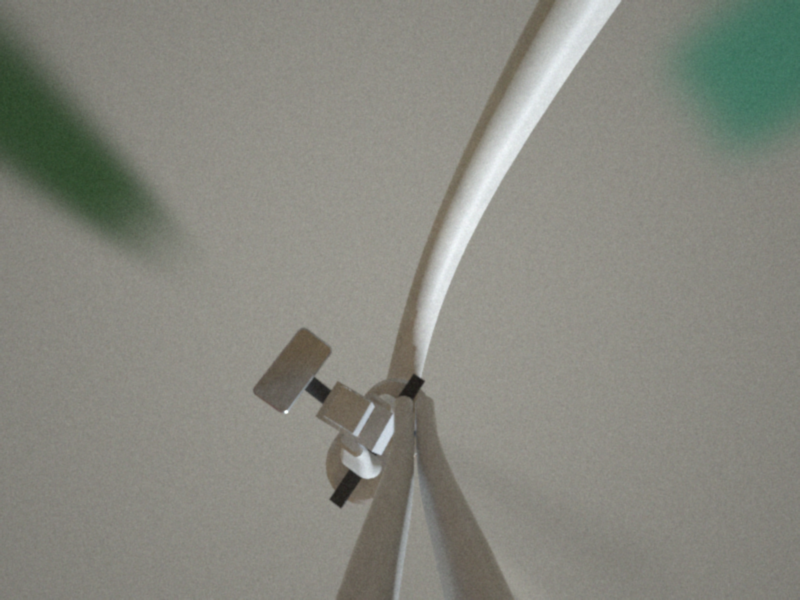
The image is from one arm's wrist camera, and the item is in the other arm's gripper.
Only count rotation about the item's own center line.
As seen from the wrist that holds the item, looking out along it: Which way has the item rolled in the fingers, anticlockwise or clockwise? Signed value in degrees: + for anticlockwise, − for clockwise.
-4

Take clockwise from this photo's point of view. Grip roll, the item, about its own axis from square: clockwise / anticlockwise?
Anticlockwise
